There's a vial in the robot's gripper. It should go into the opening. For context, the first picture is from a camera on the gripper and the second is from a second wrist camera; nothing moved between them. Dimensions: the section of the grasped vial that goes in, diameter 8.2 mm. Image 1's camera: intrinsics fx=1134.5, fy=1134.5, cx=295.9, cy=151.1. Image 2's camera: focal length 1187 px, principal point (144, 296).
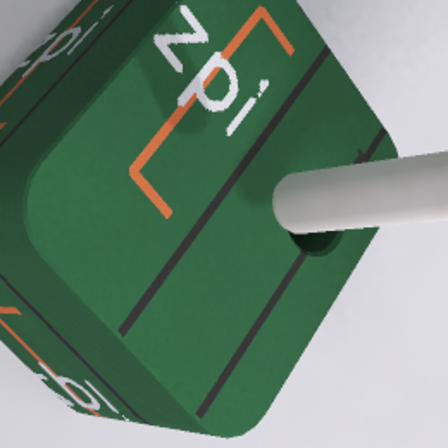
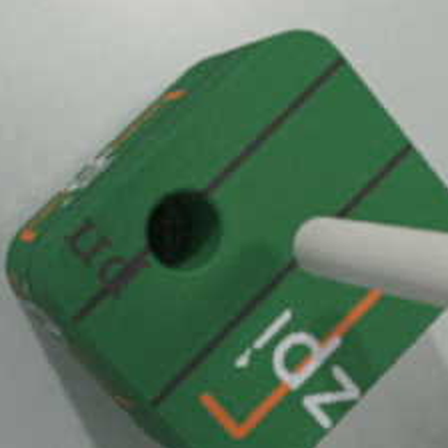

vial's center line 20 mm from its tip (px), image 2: (381, 258)
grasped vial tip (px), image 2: (317, 246)
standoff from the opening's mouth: 11.4 mm
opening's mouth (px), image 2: (186, 232)

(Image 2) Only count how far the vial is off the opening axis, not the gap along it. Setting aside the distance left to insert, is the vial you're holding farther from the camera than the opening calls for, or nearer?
Farther

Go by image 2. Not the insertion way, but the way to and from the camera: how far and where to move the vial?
15.8 mm closer to the camera
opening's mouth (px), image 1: (316, 213)
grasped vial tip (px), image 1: (291, 203)
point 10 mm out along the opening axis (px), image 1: (364, 210)
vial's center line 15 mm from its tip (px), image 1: (376, 193)

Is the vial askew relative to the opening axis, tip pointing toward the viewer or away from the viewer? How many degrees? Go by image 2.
away, 2 degrees

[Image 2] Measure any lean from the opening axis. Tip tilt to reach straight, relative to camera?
2° toward the camera.
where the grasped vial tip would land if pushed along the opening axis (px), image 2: (285, 243)
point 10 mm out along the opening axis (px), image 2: (209, 233)
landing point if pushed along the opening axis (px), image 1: (236, 207)

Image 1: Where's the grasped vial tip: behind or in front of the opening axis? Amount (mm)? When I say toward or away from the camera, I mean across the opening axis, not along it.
in front, 15.8 mm

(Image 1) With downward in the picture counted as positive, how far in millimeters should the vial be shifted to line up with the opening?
+1.5 mm

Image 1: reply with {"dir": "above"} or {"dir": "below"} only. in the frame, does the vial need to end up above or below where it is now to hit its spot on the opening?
{"dir": "below"}
